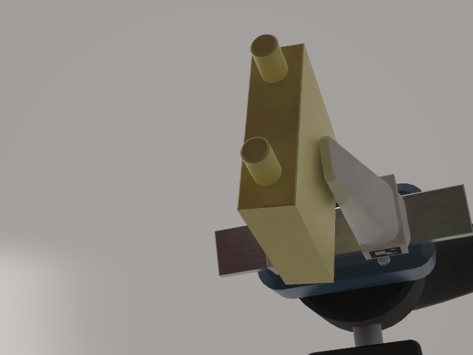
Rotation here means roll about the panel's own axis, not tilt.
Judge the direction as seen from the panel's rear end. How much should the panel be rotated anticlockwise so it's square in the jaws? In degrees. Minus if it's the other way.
-7
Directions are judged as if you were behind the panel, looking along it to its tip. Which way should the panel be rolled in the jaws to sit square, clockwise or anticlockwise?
clockwise
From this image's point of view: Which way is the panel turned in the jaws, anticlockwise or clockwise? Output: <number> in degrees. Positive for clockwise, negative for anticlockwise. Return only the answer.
7
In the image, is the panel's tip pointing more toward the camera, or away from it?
toward
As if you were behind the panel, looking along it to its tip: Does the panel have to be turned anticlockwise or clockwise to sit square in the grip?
clockwise
